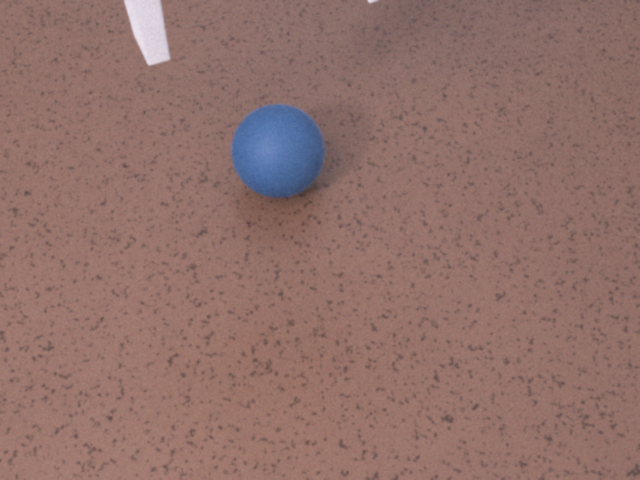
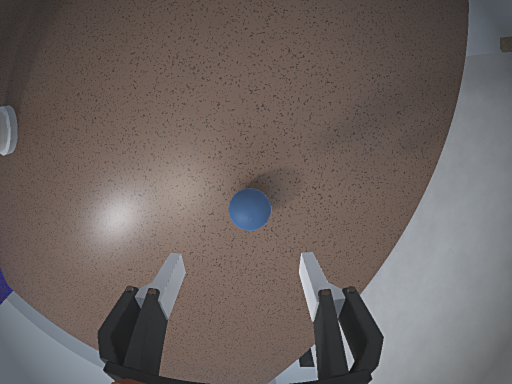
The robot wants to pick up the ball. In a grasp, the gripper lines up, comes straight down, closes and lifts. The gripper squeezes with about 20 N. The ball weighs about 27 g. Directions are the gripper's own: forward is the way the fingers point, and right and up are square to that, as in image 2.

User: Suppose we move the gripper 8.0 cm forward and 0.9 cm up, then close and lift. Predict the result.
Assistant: It's held firmly, and lifts cleanly.
